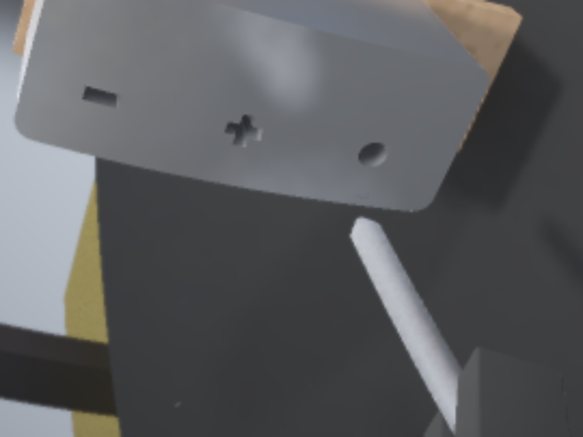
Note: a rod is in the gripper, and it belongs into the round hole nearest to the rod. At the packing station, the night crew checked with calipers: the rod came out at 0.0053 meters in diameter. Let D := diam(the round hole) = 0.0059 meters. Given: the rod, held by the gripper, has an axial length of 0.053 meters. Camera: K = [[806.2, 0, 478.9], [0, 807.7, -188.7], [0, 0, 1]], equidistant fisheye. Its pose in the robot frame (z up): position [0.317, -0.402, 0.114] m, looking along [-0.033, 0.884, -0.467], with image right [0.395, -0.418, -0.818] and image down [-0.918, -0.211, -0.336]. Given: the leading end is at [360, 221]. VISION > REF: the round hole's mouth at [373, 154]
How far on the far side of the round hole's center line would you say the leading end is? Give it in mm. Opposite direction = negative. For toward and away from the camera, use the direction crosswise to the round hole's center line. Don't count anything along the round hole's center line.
-5.0
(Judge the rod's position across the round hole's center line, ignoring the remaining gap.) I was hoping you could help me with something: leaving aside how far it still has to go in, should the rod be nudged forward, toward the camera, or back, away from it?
back
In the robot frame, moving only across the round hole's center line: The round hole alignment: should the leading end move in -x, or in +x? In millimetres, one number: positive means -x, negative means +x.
-1.5
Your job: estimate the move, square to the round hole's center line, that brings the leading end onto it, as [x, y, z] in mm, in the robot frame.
[1.5, 0.0, -9.0]
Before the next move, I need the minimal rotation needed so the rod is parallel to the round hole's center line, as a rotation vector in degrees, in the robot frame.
[1, 0, -1]
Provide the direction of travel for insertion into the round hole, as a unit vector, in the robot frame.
[0.00, 1.00, 0.00]
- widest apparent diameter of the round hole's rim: 30 px
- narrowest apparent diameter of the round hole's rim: 23 px
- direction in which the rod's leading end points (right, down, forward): [-0.41, -0.19, 0.89]
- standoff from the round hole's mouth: 20.4 mm
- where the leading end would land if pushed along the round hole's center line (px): [327, 154]
